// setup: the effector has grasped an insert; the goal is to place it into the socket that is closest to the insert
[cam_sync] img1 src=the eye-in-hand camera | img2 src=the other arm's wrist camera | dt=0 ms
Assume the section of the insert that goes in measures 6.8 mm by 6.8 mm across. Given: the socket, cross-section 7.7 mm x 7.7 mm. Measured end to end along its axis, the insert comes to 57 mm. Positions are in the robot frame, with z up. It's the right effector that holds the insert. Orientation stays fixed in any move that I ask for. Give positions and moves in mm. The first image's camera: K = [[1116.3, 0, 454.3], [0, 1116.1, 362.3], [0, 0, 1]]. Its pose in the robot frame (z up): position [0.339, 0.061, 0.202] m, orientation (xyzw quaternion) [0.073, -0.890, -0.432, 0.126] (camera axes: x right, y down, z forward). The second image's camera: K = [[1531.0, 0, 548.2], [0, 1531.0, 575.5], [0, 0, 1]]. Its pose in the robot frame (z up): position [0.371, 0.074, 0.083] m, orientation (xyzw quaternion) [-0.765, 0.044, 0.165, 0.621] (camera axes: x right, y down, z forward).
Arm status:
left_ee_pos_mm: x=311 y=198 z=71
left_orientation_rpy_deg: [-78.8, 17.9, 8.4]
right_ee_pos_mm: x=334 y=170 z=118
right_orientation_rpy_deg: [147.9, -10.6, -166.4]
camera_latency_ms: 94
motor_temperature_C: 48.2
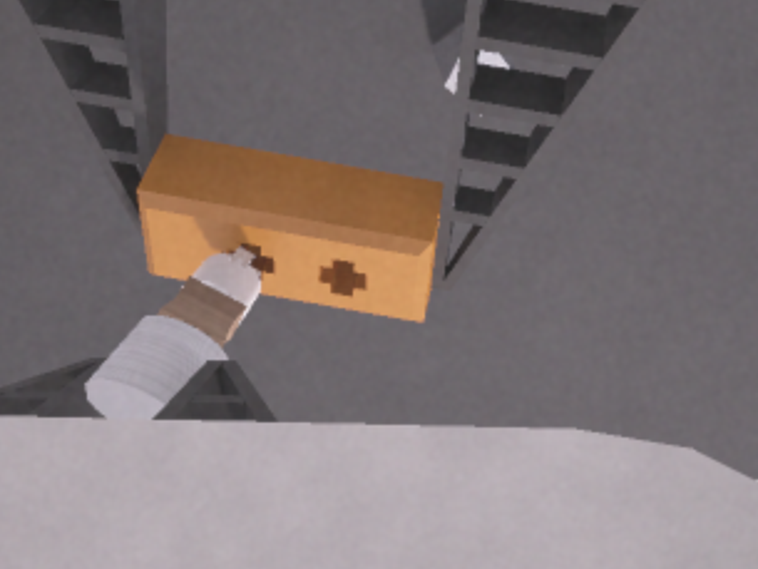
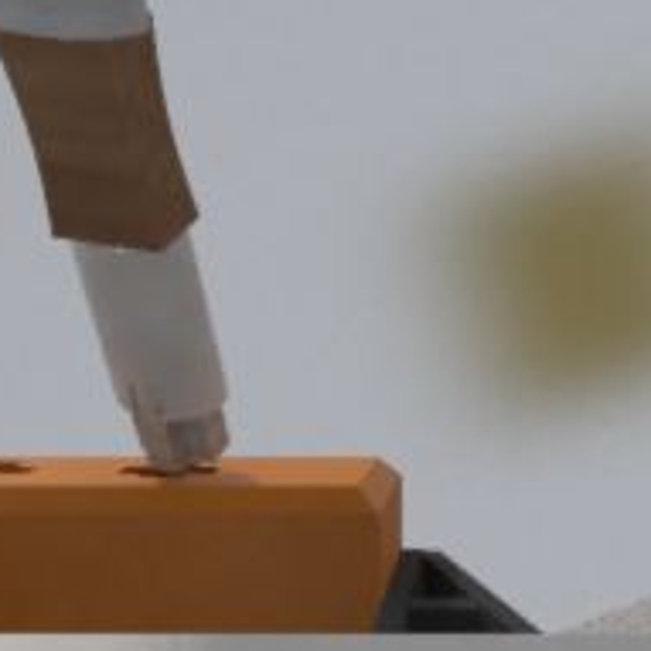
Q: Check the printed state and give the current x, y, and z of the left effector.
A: x=311 y=198 z=71

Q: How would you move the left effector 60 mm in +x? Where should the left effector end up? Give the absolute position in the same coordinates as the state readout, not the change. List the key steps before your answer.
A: Now at x=311 y=198 z=71
Move by x=60 y=0 z=0
x: 311 + 60 = 371
y: 198 + 0 = 198
z: 71 + 0 = 71
Final answer: x=371 y=198 z=71

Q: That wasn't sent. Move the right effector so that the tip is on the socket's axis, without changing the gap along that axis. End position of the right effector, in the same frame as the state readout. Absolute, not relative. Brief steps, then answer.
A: Now at x=334 y=170 z=118
Move by x=-1 y=0 z=0
x: 334 - 1 = 333
y: 170 + 0 = 170
z: 118 + 0 = 118
Final answer: x=333 y=170 z=118
